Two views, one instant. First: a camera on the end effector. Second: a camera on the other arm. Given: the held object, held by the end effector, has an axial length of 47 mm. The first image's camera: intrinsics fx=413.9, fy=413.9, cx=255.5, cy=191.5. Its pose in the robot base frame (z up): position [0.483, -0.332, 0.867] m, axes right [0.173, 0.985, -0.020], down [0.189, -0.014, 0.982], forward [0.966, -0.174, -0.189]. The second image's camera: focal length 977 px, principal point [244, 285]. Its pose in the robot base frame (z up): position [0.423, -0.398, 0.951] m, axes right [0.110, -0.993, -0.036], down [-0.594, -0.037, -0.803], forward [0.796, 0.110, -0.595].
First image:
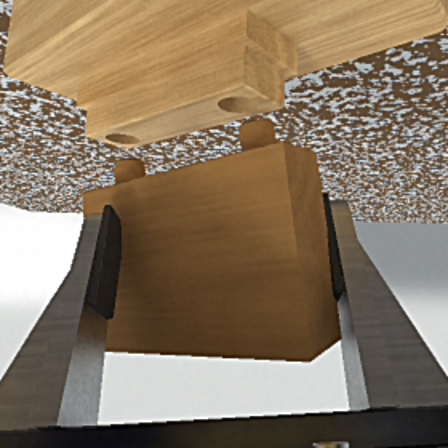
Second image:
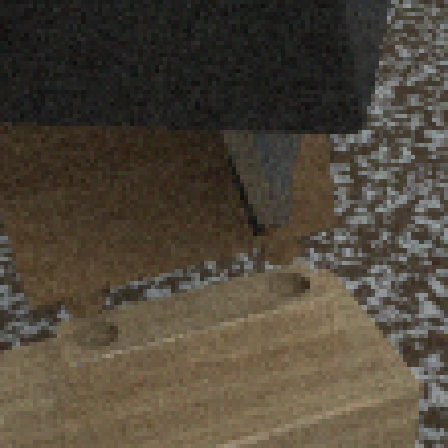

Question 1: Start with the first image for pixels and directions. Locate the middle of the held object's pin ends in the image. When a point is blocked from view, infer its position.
[186, 144]
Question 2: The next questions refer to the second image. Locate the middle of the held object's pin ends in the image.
[185, 282]
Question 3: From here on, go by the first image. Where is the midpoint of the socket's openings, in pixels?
[173, 124]
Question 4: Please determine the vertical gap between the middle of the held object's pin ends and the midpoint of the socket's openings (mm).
4 mm
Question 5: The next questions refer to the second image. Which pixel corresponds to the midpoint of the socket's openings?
[195, 308]
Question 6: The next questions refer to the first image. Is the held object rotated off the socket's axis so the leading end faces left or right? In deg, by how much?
left, 8 degrees
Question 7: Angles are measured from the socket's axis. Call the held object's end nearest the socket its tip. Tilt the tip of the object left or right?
Right
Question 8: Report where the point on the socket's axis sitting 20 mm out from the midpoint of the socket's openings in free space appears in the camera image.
[168, 209]
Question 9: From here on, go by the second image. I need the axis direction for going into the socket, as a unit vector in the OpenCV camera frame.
[0.04, 0.80, 0.59]
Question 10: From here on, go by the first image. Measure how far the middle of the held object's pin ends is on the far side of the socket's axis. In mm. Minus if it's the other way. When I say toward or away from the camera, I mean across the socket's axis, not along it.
2
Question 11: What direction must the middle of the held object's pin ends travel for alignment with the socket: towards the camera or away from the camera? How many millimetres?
towards, 2 mm
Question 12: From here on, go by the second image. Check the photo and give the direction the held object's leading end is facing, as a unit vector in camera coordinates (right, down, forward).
[0.15, 0.85, 0.51]
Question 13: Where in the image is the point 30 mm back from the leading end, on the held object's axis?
[156, 140]
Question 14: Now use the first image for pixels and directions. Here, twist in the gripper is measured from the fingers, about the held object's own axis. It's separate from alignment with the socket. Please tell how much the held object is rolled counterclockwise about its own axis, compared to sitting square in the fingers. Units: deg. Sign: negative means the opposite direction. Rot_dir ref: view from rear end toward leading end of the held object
32
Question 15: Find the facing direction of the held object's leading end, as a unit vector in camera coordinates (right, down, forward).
[-0.12, -0.99, 0.12]
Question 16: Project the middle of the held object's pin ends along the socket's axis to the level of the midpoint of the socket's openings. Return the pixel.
[186, 128]
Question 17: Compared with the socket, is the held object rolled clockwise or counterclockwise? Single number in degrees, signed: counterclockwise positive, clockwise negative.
-5
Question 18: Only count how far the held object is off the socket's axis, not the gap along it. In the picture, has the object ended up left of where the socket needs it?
No
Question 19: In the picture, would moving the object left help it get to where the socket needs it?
Yes
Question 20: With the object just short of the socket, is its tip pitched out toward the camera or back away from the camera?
Out toward the camera
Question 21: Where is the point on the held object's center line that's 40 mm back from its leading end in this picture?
[202, 315]
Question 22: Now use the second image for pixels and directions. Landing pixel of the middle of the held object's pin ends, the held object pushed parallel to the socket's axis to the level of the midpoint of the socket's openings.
[187, 298]
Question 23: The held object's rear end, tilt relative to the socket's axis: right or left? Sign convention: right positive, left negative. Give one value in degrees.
-6
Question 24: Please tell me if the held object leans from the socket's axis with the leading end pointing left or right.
right
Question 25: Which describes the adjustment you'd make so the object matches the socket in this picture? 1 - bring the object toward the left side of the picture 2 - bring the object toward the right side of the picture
2
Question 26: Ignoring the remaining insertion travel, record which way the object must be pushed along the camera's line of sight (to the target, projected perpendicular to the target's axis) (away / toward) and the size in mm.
Toward, 4 mm
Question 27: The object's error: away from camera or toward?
Away from the camera.
